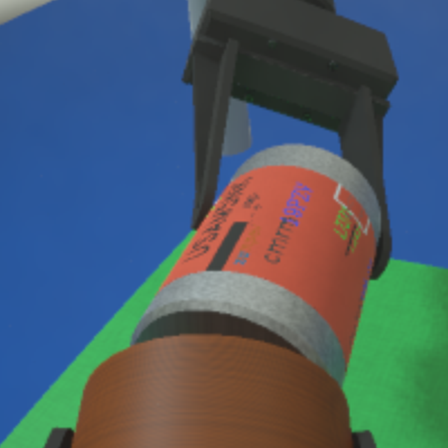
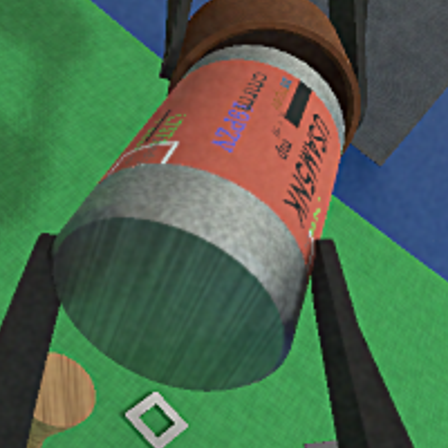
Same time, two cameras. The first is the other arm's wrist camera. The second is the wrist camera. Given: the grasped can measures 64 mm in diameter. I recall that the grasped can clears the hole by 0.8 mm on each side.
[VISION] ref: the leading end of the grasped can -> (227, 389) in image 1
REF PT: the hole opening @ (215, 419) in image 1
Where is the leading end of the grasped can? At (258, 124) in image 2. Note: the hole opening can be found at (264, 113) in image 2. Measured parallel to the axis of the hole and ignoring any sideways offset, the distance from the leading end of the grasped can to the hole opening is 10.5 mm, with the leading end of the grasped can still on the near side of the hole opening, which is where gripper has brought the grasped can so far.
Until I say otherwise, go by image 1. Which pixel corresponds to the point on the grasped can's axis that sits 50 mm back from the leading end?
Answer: (272, 285)

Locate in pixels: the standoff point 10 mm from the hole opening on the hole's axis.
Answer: (216, 390)

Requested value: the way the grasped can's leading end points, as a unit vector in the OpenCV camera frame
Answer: [-0.24, 0.56, -0.79]

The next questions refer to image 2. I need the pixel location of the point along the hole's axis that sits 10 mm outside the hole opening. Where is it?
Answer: (265, 126)

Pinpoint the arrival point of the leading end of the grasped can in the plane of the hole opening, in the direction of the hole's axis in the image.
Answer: (256, 110)

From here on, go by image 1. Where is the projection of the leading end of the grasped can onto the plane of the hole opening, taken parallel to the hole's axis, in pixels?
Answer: (226, 419)

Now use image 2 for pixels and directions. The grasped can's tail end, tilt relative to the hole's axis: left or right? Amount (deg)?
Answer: Left, 17°

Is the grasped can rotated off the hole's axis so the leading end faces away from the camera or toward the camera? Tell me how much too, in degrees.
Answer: Away, 2°

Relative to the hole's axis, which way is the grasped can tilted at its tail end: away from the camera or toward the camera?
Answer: Toward

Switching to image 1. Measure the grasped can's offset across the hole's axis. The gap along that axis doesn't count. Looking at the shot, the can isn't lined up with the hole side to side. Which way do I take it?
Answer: Left

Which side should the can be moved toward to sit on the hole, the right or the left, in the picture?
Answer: left
